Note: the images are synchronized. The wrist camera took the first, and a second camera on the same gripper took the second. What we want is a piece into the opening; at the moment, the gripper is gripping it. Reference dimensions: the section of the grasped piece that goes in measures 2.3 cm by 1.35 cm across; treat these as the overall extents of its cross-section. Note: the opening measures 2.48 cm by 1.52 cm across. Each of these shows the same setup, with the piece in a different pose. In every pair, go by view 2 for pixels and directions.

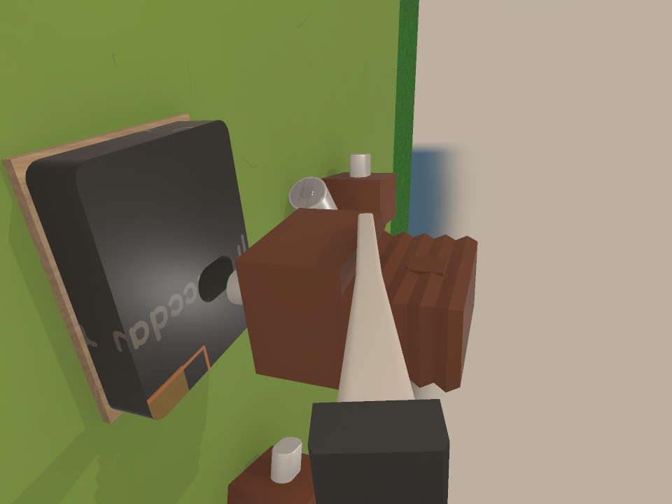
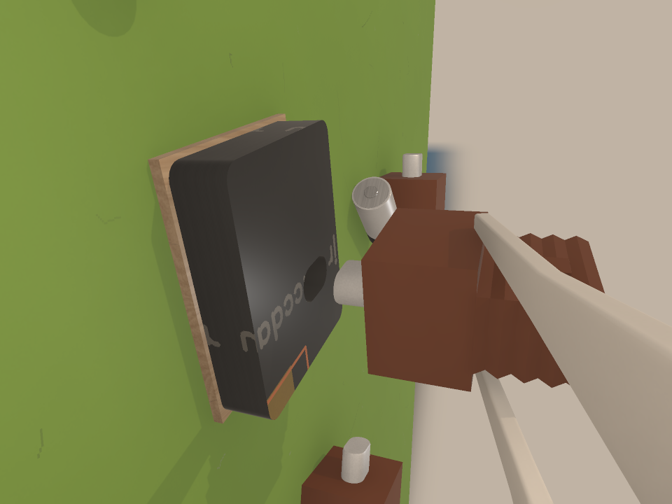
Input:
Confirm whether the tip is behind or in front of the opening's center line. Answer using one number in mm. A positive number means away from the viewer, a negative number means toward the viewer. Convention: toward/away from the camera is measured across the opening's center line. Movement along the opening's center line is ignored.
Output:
0.0
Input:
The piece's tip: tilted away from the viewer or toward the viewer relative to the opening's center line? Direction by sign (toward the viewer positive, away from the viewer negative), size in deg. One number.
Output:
0
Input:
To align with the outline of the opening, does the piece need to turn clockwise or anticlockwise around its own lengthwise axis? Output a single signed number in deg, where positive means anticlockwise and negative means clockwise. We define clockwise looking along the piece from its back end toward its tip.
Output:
0
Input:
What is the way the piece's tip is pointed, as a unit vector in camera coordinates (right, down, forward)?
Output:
[-0.94, -0.08, 0.34]

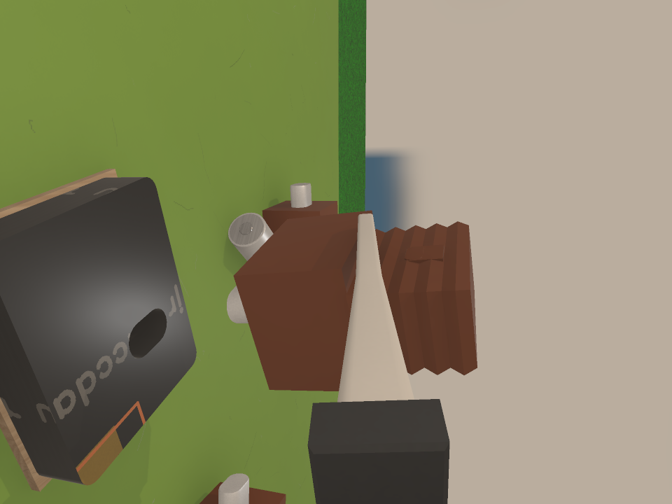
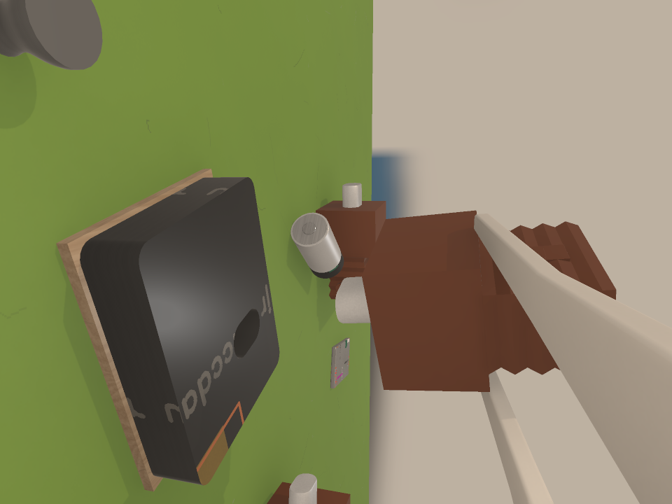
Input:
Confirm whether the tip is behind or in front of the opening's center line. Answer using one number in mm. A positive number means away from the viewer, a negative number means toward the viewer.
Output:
0.3
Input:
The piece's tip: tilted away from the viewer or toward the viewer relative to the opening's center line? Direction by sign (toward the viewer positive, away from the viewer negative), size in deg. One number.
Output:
-4
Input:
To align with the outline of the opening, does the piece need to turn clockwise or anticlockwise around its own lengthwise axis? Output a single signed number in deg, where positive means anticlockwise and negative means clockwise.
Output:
0
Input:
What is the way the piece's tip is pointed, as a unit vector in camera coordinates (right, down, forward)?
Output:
[-0.95, 0.07, 0.30]
